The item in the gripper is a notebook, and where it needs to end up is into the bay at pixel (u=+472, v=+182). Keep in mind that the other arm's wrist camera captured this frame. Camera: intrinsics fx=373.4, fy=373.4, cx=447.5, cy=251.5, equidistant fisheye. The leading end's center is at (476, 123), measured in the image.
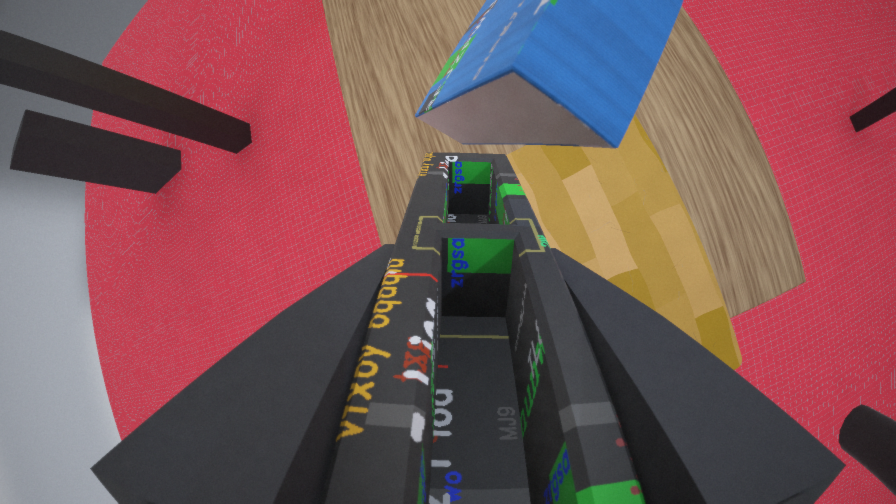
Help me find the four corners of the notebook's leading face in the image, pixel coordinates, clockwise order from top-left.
(414, 116), (510, 66), (617, 149), (463, 145)
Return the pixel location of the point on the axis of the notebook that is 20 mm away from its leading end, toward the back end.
(512, 61)
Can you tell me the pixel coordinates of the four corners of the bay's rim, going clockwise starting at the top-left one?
(448, 158), (491, 159), (511, 222), (442, 220)
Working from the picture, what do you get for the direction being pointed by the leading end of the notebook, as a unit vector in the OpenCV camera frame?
[-0.48, 0.86, 0.13]
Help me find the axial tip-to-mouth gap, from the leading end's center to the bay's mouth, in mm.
40 mm
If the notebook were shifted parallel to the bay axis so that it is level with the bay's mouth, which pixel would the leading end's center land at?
(470, 261)
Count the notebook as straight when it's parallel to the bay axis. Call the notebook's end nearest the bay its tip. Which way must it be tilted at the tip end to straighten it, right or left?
right
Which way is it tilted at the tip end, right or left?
left
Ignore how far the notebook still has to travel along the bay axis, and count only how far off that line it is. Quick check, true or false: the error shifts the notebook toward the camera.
True
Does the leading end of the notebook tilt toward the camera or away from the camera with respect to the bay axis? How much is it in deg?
Toward, 22.1°
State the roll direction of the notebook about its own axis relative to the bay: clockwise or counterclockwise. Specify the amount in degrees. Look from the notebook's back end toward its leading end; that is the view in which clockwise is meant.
Counterclockwise, 11.6°
